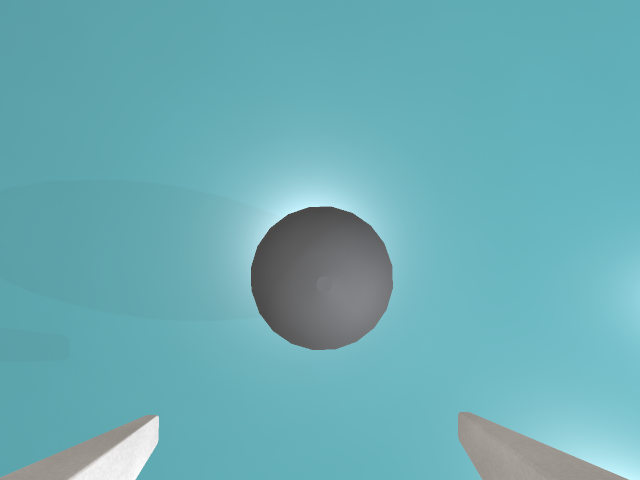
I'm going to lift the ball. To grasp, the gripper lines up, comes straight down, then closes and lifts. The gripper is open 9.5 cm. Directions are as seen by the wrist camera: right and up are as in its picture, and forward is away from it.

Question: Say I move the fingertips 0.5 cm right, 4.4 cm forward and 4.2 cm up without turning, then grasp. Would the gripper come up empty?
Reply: No

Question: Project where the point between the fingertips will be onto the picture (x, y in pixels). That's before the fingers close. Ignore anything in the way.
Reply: (323, 278)

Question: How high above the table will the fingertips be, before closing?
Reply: 1.7 cm
